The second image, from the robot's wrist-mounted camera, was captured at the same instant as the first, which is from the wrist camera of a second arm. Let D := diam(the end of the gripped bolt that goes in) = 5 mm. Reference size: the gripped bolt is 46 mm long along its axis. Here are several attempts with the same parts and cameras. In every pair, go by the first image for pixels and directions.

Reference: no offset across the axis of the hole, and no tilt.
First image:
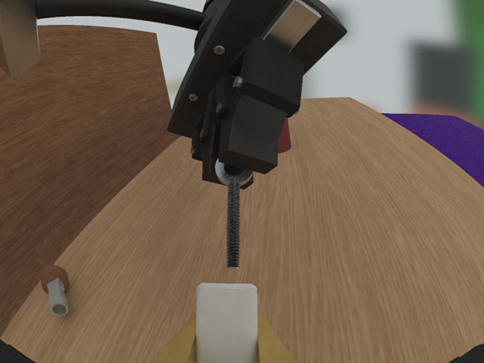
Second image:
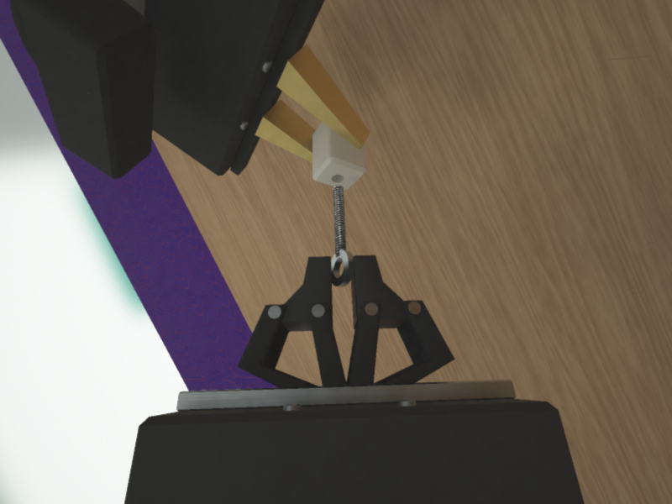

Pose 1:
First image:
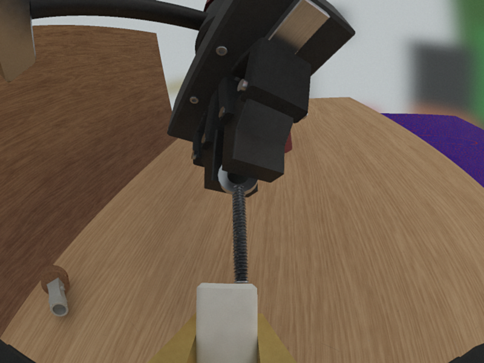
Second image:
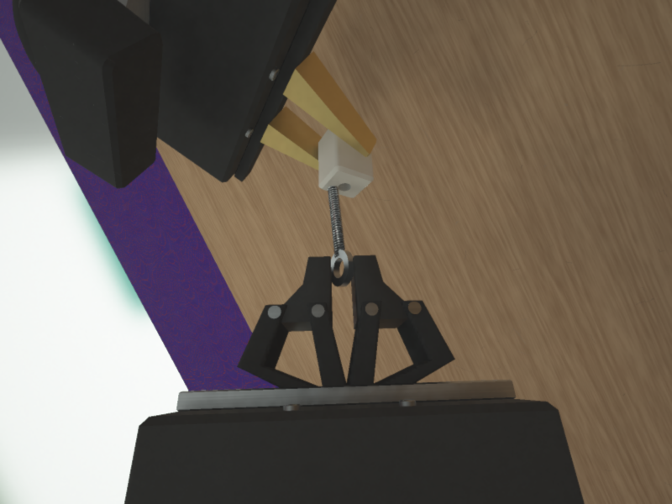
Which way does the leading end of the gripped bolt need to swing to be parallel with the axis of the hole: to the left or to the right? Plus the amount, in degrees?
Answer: 2° left
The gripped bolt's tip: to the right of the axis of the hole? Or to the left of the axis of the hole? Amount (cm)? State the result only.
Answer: 0.27 cm right
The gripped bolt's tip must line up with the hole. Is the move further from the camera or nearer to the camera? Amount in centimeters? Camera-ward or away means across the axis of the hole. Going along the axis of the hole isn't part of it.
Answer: 0.46 cm further
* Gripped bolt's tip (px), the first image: [241, 282]
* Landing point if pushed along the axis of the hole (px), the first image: [241, 283]

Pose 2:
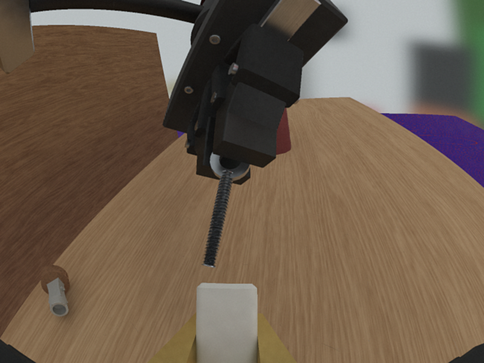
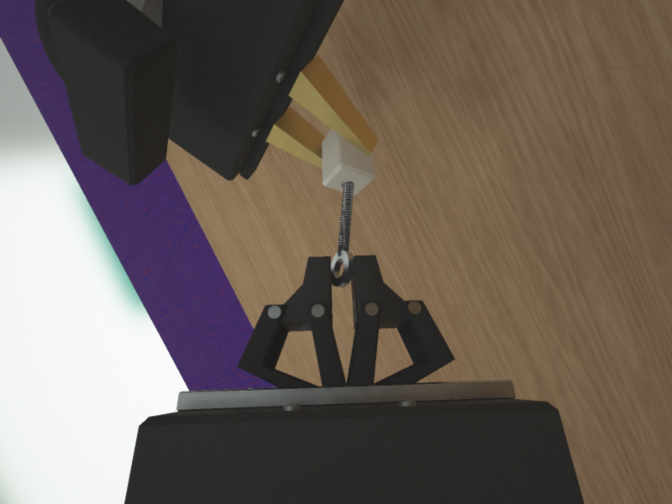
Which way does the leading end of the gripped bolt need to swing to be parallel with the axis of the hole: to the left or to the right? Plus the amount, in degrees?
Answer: 9° right
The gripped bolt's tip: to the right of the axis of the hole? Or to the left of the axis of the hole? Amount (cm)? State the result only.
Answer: 0.81 cm left
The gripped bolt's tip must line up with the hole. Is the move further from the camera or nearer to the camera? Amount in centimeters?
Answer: 0.35 cm further
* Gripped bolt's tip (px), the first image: [208, 266]
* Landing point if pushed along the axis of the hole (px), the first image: [207, 283]

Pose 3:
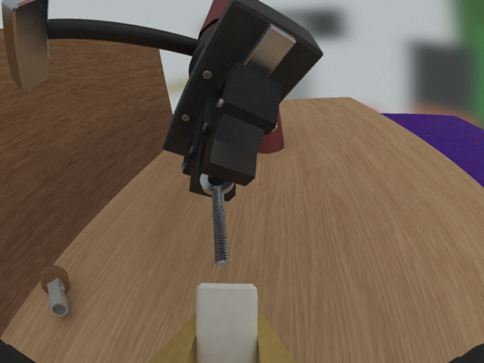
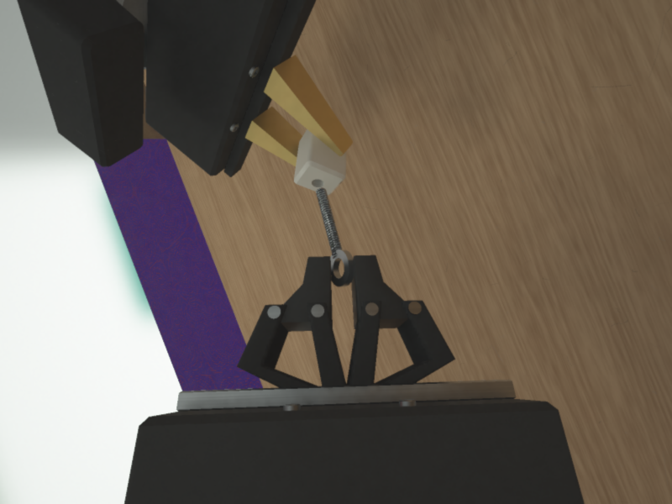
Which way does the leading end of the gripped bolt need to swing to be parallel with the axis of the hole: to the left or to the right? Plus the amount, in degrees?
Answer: 5° left
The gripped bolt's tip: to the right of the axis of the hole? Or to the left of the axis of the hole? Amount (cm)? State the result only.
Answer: 0.37 cm left
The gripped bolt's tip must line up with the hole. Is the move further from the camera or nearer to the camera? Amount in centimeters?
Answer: 0.05 cm nearer
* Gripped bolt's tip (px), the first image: [222, 264]
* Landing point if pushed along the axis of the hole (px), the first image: [221, 283]

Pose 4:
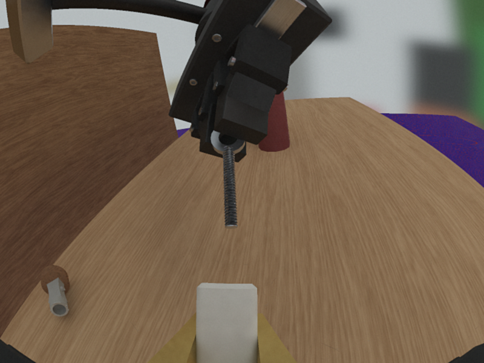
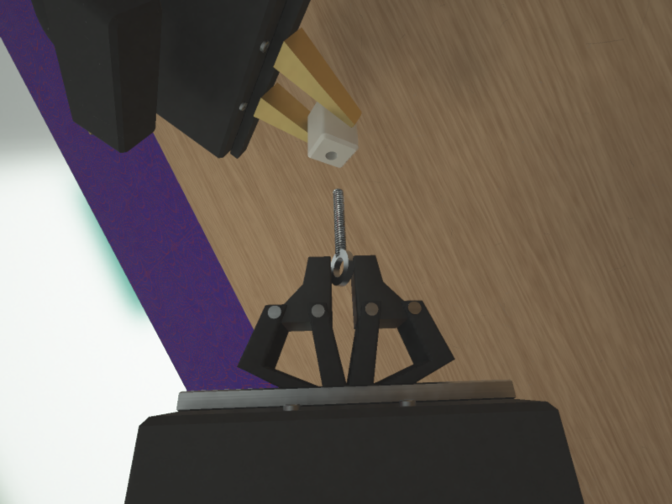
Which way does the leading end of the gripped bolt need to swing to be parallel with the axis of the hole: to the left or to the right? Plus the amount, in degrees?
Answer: 3° left
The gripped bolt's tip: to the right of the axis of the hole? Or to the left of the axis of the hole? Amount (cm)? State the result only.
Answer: 0.07 cm left
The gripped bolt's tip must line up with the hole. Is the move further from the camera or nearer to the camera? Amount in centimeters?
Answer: 0.24 cm nearer
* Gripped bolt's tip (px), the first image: [231, 227]
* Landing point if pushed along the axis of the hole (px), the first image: [230, 283]
